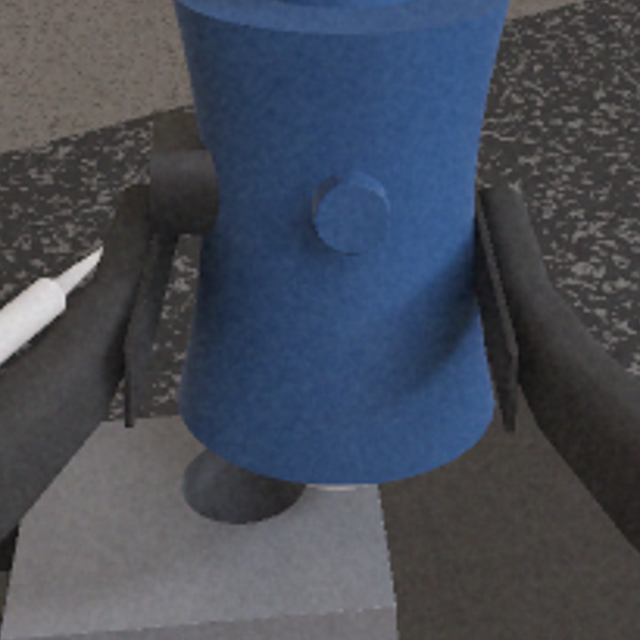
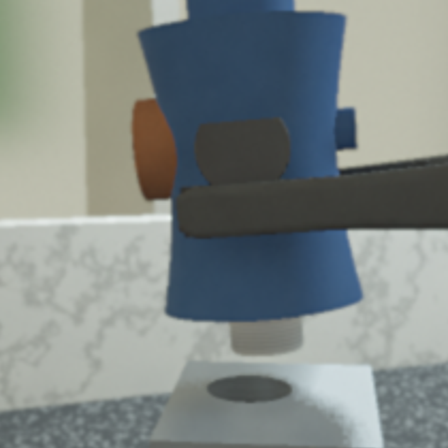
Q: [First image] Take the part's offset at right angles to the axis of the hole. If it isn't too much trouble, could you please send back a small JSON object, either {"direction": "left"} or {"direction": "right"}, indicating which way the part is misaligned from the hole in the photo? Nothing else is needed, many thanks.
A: {"direction": "right"}
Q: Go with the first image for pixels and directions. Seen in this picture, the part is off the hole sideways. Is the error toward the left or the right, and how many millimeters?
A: Toward the right, 8 mm
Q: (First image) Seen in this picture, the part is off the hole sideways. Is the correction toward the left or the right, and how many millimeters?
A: Toward the left, 8 mm
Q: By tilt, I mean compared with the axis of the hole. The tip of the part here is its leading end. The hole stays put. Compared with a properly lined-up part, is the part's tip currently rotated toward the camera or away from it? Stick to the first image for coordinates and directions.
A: The tip is rotated 6° toward the camera.
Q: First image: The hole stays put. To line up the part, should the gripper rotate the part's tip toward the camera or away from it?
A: Rotate the tip 6° away from the camera.
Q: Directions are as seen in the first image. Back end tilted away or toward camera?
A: away
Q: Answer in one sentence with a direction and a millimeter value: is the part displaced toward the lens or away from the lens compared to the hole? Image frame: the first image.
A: It is displaced 2 mm toward the lens.
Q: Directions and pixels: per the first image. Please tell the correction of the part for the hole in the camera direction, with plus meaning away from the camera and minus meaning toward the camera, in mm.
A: +2 mm
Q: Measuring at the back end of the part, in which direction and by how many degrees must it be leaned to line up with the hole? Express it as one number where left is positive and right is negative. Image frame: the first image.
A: +4°
